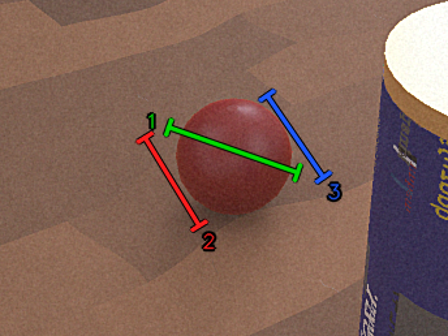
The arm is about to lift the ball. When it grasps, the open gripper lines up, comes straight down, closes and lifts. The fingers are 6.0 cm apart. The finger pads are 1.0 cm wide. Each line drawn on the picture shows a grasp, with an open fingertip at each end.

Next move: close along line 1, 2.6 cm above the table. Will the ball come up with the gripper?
Yes.
